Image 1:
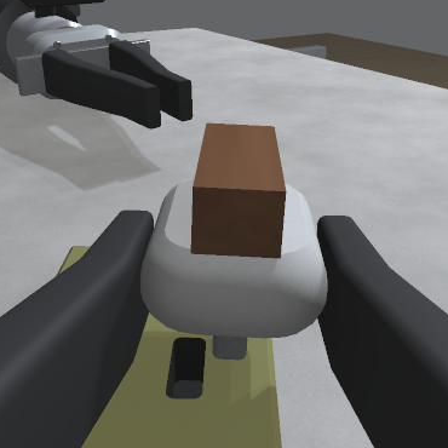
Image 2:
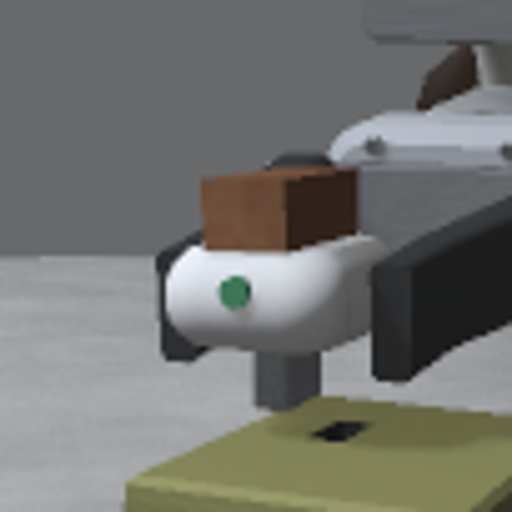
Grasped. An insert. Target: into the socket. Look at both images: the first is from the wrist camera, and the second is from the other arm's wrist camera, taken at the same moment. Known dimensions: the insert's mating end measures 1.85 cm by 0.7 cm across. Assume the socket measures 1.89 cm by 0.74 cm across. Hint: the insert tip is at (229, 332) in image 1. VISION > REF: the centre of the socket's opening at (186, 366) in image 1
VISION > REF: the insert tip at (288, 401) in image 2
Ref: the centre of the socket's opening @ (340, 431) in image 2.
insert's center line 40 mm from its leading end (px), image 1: (239, 159)
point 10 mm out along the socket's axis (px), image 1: (186, 326)
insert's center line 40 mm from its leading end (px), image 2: (283, 181)
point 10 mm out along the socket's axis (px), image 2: (342, 377)
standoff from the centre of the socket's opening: 5.3 mm
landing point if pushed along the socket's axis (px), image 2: (287, 430)
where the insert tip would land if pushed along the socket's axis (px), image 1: (229, 353)
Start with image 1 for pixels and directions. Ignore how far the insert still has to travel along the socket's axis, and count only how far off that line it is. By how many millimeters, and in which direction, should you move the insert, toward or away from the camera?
4.1 mm toward the camera
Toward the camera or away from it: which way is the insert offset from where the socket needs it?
Away
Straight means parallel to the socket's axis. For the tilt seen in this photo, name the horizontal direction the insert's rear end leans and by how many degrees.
Right, 1.6°
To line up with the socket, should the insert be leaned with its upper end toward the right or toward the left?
Its upper end should be leaned toward the left.
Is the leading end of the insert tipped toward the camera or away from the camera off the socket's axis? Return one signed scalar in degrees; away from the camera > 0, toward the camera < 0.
-1.3
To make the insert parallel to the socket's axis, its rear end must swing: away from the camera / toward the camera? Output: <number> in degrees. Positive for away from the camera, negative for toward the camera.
-1.3
